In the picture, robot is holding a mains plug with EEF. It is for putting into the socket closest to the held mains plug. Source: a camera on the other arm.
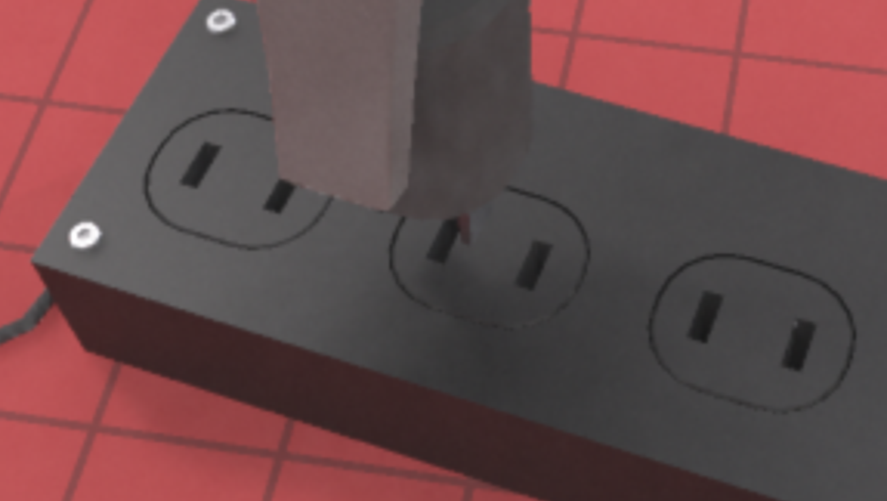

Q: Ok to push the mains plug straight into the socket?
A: No. Swing the mains plug's top 2 degrees left, pivoting on its bottom. Turn it 3 degrees counterclockwise, as seen from its top. Shift the mains plug 6 mm right and 3 mm towards the camera. Then guide it straight in.

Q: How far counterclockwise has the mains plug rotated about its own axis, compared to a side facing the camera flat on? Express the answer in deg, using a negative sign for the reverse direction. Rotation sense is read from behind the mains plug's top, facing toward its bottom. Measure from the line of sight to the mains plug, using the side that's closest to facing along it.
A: -32
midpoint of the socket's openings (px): (489, 251)
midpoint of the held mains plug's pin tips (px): (433, 211)
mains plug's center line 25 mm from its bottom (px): (418, 91)
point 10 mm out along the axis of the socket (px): (483, 210)
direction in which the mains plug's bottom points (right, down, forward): [-0.04, 0.54, 0.84]
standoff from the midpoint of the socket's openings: 8 mm
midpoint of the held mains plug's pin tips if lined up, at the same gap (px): (484, 220)
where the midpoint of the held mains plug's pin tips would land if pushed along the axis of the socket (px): (439, 242)
